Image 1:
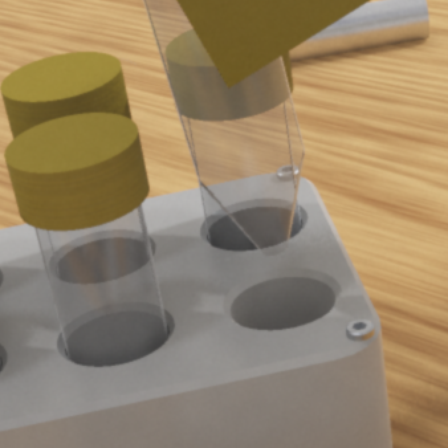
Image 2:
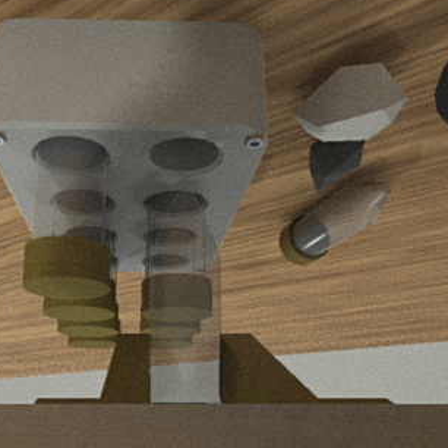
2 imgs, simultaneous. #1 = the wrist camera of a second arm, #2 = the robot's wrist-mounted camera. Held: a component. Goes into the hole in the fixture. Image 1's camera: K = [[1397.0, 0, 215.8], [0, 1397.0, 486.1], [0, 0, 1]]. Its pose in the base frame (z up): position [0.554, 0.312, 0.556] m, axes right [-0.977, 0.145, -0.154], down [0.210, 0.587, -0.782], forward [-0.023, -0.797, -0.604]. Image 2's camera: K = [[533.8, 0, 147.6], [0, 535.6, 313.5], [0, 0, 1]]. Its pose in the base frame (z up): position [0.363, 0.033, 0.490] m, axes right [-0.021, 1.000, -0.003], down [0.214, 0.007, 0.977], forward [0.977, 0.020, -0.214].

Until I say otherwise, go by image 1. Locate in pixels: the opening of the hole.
[281, 298]
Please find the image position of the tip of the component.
[274, 248]
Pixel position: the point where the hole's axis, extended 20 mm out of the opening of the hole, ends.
[269, 215]
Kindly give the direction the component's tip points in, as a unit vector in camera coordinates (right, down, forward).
[0.26, 0.75, 0.60]
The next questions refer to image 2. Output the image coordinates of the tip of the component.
[185, 193]
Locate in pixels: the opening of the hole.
[183, 158]
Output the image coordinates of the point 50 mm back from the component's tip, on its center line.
[185, 347]
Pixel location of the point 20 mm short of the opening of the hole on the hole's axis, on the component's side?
[184, 215]
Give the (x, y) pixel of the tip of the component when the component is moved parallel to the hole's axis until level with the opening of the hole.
[184, 158]
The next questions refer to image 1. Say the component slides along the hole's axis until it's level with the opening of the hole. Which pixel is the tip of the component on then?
[282, 298]
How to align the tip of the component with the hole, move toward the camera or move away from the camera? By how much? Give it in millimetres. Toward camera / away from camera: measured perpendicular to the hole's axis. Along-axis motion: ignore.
Away, 0.3 mm
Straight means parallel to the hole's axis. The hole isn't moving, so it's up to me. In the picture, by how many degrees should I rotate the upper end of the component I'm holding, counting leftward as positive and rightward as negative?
-7°
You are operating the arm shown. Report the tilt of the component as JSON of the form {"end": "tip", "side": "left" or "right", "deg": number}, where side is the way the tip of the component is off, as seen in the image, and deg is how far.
{"end": "tip", "side": "right", "deg": 7}
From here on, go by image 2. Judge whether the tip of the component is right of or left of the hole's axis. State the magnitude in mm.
Right, 0.3 mm
